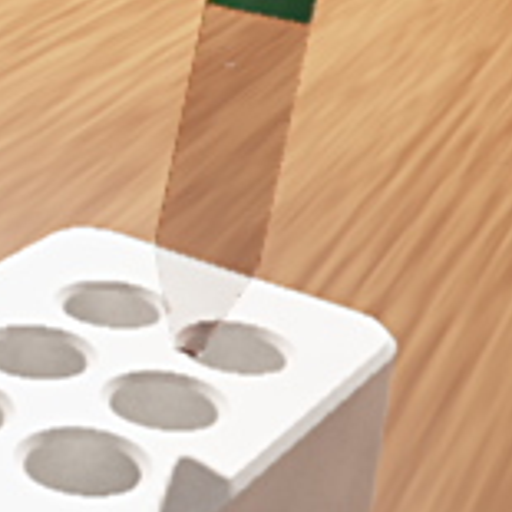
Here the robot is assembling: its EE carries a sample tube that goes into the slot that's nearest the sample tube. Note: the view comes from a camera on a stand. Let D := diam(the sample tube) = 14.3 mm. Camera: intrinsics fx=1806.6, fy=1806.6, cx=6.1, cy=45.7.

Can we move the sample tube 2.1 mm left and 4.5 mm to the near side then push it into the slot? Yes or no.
No. That move goes the wrong way. Swing the sample tube's rear end 6° left and 14° to the near side, pivoting on its lower end. Shift the sample tube 2.1 mm left and 4.5 mm to the far side. Then push it straight in.
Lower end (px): (185, 352)
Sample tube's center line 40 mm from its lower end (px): (247, 61)
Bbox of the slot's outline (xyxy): [109, 373, 220, 427]
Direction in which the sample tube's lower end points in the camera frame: [-0.20, 0.98, 0.07]
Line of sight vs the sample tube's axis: 78°
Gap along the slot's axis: 9.9 mm
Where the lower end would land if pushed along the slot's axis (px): (178, 417)
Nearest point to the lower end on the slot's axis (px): (171, 335)
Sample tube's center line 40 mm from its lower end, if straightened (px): (217, 70)
